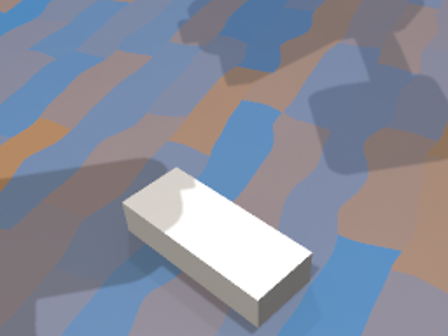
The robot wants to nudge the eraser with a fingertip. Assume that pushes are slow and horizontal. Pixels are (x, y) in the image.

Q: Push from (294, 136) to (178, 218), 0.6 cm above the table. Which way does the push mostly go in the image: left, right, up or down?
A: left

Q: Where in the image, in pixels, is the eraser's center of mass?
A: (213, 240)

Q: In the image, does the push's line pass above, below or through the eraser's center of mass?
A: Above it

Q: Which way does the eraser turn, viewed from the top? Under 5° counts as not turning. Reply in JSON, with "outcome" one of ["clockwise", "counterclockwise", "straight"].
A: {"outcome": "counterclockwise"}
